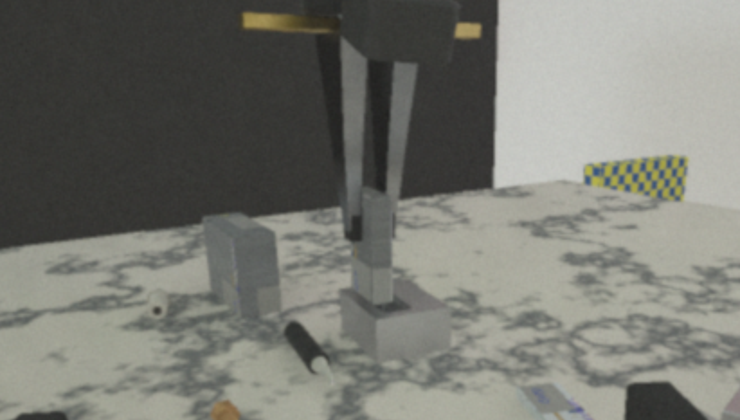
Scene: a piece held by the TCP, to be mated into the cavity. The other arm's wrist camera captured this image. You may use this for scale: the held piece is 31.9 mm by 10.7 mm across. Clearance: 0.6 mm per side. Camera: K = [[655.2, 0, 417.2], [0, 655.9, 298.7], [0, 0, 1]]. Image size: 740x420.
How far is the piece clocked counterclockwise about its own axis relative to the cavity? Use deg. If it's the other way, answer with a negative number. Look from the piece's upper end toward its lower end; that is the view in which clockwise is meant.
0

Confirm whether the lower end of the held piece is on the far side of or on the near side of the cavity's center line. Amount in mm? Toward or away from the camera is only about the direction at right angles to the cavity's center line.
Can't tell exactly from this view: somewhere between 10.0 mm to the near side and 2.0 mm to the far side. A closer look or another angle would help.

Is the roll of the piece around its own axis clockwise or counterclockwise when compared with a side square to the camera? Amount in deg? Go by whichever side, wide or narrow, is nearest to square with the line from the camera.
21° counterclockwise

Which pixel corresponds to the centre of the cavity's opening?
(385, 300)

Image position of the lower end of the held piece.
(371, 295)

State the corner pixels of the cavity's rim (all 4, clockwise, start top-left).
(363, 293), (383, 289), (408, 307), (386, 311)

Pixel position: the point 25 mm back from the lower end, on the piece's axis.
(370, 248)

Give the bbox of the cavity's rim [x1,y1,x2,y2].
[363, 289, 408, 311]

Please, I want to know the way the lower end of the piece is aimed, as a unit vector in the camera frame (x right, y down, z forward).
[-0.01, 0.95, 0.32]

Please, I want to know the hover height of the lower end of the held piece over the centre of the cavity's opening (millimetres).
4.0

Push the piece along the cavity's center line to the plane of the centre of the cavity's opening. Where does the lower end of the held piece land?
(371, 302)

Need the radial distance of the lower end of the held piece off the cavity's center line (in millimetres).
7.6
